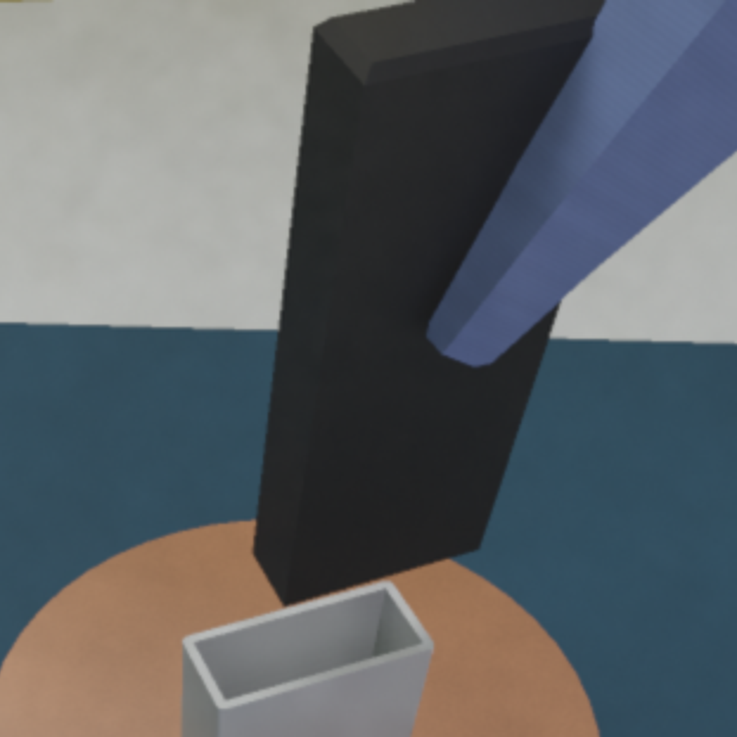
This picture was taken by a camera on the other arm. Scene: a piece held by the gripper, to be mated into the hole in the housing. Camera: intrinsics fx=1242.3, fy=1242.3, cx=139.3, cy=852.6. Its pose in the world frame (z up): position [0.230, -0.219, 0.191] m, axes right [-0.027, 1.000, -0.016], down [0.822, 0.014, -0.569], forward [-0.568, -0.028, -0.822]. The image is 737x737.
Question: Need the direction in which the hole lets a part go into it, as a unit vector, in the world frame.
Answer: [0.00, 0.00, -1.00]
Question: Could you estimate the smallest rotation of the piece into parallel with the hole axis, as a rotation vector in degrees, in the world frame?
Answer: [1, -4, 0]
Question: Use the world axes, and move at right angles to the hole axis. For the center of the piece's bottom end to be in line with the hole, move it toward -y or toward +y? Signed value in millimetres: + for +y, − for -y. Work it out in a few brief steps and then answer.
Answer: Move to the right ≈ -6.3 mm, along [0.17, 0.99, 0.00]
Move further from the camera ≈ -4.1 mm, along [-0.99, 0.17, 0.00]
y: -6.3 × 0.99 + -4.1 × 0.17 = -6.9 mm
Answer: -6.9
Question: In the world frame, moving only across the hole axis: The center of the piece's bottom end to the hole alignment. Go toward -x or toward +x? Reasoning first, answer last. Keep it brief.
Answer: Move to the right ≈ -6.3 mm, along [0.17, 0.99, 0.00]
Move further from the camera ≈ -4.1 mm, along [-0.99, 0.17, 0.00]
x: -6.3 × 0.17 + -4.1 × -0.99 = 3.0 mm
Answer: +x
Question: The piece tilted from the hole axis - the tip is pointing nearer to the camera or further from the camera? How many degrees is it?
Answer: Further, 3°
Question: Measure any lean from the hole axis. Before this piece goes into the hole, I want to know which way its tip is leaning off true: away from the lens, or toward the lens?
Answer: Away from the lens
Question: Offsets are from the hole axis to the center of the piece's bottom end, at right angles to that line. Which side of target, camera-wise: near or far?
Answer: Far.
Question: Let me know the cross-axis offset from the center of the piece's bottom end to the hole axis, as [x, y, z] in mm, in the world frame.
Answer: [3.0, -7.0, 0.0]
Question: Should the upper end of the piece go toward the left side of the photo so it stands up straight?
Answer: Yes
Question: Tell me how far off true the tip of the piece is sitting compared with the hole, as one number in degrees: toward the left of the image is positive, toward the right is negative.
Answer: 2°
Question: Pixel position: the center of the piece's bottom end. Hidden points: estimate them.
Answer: (364, 557)
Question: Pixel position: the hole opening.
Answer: (308, 642)
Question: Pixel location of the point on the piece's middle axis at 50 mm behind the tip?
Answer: (436, 234)
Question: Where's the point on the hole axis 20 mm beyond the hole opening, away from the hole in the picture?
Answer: (321, 542)
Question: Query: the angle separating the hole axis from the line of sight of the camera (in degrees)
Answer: 45°
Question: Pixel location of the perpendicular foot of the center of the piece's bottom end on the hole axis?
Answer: (317, 571)
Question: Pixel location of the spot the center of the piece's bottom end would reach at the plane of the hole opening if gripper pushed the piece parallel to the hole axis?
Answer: (352, 628)
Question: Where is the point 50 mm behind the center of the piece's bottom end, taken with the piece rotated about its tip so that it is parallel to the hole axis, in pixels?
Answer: (423, 217)
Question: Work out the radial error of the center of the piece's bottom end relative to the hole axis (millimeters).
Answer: 7.6 mm
